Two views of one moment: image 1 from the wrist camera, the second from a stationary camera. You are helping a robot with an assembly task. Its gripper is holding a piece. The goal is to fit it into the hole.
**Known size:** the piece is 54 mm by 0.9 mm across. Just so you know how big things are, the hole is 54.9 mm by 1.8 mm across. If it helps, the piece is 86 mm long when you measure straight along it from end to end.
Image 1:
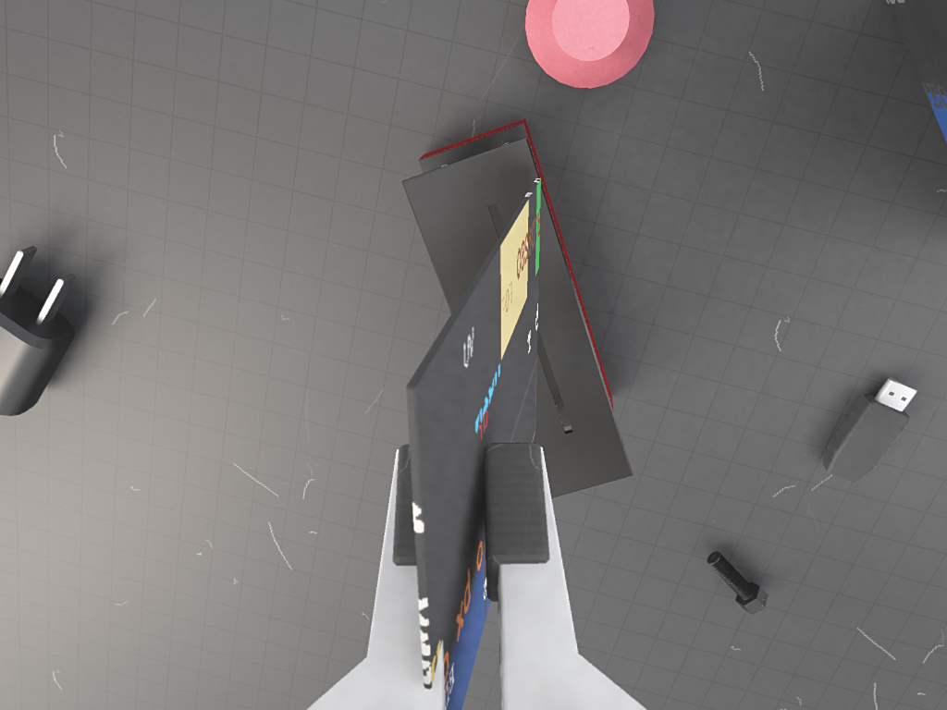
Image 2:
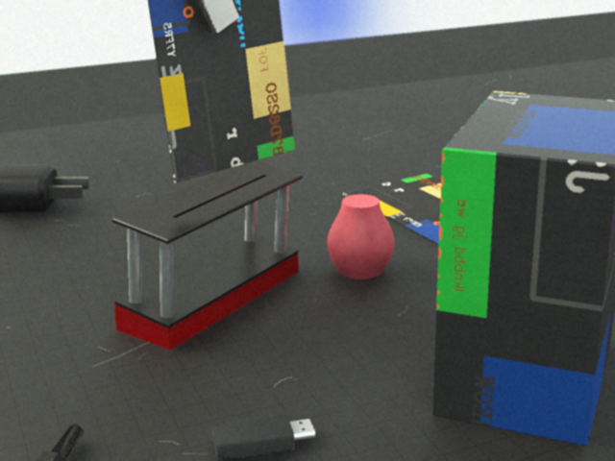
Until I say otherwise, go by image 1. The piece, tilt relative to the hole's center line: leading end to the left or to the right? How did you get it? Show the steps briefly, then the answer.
Leading end at [535, 313]
50 mm back along its center line: [489, 442]
If it were straight, that would be at [550, 424]
The difference has a component of 62.6 px to the left
At about 7.08 px/mm, that's 62.6 / 7.08 = 8.8 mm
Its tail end leans asin(8.8 / 50) = 10° that way, so its leading end points to the right
=> Right
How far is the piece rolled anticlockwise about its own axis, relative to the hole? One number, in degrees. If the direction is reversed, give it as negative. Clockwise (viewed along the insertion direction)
-19
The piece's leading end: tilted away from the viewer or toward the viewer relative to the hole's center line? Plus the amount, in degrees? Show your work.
Leading end at [535, 313]
50 mm back along its center line: [489, 442]
If it were straight, that would be at [550, 424]
The difference has a component of 13.4 px away from the viewer
At about 6.35 px/mm, that's 13.4 / 6.35 = 2.1 mm
Its tail end leans asin(2.1 / 50) = 2° that way, so its leading end points toward the viewer
=> Toward, 2 deg
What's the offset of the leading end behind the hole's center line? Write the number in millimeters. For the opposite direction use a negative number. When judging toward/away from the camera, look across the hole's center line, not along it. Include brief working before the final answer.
Image 1: leading end at [535, 313], hole at [532, 325]
Image 2: leading end at [237, 165], hole at [222, 195]
Let g be the gap along the axis, d the offset away from image 1's camera, and s the offset to the right in image 1
s ≈ 1.0 mm
In image 1 it looks -2.2 mm out along the axis: 0.33 g + 0.95 d - 0.01 s = -2.2
In image 2 it looks 11.4 mm out along the axis: 0.92 g - 0.25 d - 0.31 s = 11.4
Solving: g = 11.1 mm, d = -6.1 mm
=> -6.1
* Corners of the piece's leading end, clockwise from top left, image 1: [536, 185], [540, 185], [535, 425], [531, 424]
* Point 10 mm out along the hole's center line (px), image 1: [534, 341]
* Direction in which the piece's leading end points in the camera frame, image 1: [0.20, -0.41, 0.89]
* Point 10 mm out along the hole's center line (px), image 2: [222, 170]
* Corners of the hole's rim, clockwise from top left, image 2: [173, 216], [263, 174], [266, 176], [176, 217]
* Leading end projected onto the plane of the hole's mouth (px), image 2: [236, 192]
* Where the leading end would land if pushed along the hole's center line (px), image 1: [533, 297]
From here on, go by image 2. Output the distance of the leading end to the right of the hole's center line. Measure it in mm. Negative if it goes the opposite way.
+5.3
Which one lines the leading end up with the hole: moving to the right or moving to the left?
Left
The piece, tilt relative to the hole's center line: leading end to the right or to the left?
Right
